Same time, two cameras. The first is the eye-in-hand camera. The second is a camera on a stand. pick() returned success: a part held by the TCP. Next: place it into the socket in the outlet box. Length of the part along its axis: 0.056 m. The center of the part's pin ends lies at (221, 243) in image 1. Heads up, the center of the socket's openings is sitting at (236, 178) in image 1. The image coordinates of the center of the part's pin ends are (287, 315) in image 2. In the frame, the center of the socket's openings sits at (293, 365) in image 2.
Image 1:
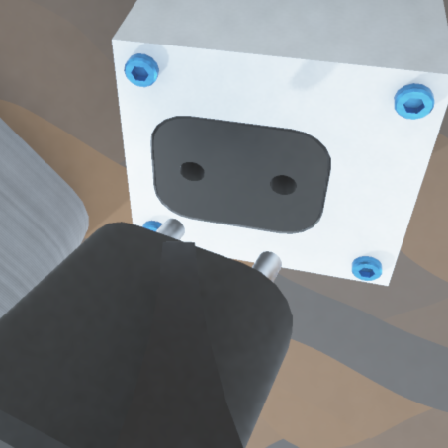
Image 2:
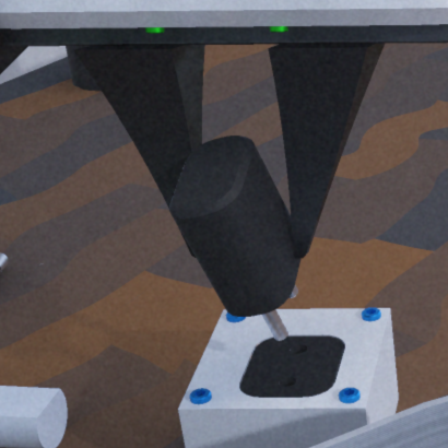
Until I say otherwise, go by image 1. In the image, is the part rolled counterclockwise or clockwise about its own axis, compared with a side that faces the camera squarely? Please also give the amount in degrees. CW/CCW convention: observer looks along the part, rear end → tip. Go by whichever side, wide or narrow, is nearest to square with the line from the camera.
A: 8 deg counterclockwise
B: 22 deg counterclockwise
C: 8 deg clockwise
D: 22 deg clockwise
B
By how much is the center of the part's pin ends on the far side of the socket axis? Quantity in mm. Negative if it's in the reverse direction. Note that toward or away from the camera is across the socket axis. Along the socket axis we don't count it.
0
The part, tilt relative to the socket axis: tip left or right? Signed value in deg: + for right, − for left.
14
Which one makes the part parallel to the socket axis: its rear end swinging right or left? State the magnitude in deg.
Right, 14 deg
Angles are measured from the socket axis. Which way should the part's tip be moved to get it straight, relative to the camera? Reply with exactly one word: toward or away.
toward
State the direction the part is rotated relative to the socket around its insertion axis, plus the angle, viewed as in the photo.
clockwise, 2°
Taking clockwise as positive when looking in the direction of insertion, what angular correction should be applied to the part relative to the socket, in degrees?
-2°
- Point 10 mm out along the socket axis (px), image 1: (228, 212)
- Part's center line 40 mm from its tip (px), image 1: (106, 402)
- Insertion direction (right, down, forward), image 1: [0.24, -0.64, 0.73]
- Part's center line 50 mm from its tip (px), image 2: (218, 187)
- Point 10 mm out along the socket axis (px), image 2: (289, 337)
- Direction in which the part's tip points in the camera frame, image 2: [0.28, 0.72, 0.63]
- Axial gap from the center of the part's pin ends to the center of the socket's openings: 18 mm
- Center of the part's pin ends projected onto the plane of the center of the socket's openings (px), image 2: (294, 364)
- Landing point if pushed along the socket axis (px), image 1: (238, 179)
